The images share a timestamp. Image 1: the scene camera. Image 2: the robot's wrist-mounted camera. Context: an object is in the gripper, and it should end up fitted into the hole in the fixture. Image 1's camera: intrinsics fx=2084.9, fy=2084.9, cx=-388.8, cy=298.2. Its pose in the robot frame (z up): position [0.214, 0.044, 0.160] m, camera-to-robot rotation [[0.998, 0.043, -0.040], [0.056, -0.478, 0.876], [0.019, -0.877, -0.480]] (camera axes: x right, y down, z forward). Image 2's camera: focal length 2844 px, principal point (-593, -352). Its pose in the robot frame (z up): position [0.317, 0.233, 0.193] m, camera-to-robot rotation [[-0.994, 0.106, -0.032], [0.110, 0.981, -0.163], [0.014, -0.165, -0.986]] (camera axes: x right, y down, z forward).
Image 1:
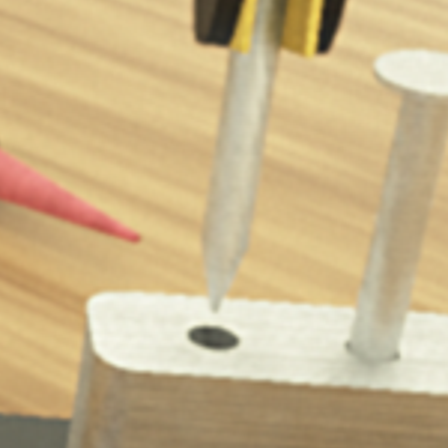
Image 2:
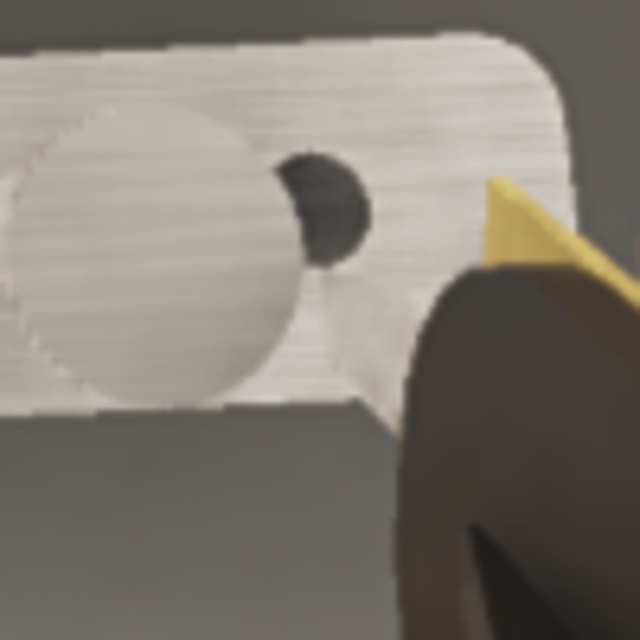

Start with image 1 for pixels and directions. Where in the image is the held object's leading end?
(213, 312)

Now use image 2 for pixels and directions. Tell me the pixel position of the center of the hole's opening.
(314, 210)

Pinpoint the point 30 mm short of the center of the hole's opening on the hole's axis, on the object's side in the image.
(564, 232)

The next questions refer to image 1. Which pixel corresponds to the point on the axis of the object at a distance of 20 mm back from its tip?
(242, 131)

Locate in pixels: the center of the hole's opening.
(213, 337)

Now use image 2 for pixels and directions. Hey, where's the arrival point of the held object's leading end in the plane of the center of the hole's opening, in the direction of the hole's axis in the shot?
(315, 276)

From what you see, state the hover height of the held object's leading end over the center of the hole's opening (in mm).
1.4 mm

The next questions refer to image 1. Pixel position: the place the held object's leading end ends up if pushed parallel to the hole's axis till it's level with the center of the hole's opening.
(211, 323)

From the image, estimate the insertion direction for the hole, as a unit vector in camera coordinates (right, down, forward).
[-0.02, 0.88, 0.48]

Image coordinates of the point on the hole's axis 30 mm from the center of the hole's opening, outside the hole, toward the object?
(260, 79)

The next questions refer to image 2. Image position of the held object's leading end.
(325, 277)

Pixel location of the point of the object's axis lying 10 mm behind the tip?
(394, 347)

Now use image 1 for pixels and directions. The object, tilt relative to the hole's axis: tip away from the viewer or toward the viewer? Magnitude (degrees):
toward, 15 degrees

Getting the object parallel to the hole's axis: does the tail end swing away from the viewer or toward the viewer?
toward

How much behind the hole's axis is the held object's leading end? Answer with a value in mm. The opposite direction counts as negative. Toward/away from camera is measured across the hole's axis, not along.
3.2

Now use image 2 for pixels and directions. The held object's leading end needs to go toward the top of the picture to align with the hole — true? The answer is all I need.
yes
